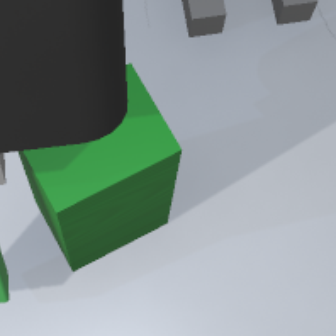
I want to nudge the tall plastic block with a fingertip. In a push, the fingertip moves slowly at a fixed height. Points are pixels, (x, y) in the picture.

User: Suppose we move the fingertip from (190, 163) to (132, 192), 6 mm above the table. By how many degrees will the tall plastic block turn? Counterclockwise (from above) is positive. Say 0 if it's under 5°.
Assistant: 0
